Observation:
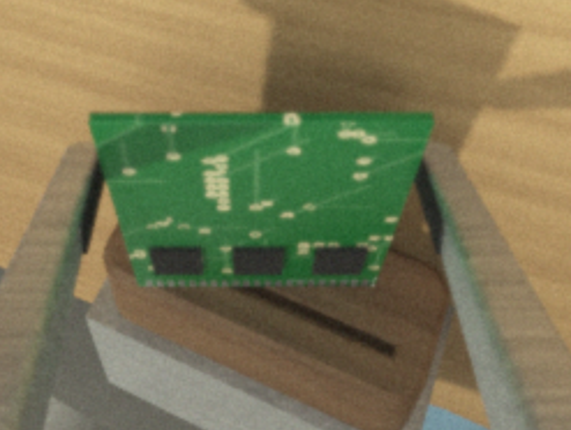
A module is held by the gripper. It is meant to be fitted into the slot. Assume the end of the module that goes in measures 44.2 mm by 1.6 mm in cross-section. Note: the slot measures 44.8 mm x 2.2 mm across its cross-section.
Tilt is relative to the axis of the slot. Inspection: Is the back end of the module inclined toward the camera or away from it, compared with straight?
The back end is inclined 4° toward the camera.

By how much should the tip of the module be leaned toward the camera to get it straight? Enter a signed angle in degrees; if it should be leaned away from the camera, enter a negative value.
4°

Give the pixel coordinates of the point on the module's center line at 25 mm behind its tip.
(257, 234)

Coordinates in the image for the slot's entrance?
(278, 299)

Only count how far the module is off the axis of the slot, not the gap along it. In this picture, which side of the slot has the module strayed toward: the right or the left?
It has strayed toward the left.

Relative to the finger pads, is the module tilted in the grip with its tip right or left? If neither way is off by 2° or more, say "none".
none

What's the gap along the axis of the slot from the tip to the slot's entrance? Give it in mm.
0.3 mm

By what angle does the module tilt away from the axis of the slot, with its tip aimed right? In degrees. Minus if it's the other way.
0

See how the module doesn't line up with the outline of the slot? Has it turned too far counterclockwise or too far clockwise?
counterclockwise

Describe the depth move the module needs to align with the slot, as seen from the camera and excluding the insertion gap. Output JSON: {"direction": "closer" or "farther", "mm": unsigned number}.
{"direction": "closer", "mm": 2.6}

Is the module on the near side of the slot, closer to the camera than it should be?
No

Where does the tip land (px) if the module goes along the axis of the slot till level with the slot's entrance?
(256, 283)

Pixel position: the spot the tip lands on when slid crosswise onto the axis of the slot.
(278, 298)

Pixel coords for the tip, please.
(256, 282)
